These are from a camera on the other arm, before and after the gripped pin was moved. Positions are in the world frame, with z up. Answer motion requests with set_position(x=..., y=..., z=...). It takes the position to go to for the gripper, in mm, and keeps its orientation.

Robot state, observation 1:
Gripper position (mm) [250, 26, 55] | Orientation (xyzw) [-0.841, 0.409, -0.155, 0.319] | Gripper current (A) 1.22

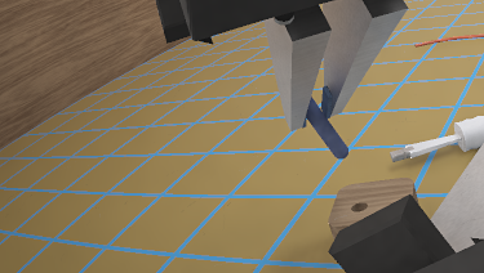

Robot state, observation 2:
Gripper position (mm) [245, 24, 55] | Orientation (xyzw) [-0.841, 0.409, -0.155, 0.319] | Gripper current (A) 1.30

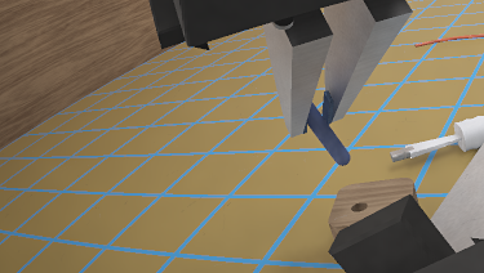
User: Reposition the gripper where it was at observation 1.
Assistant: set_position(x=250, y=26, z=55)

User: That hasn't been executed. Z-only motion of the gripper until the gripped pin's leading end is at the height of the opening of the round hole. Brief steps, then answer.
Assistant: Now at [245, 24, 55]
Move by [0, 0, -19]
x: 245 + 0 = 245
y: 24 + 0 = 24
z: 55 - 19 = 36
=> set_position(x=245, y=24, z=36)

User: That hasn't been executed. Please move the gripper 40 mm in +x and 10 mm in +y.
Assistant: set_position(x=285, y=34, z=55)
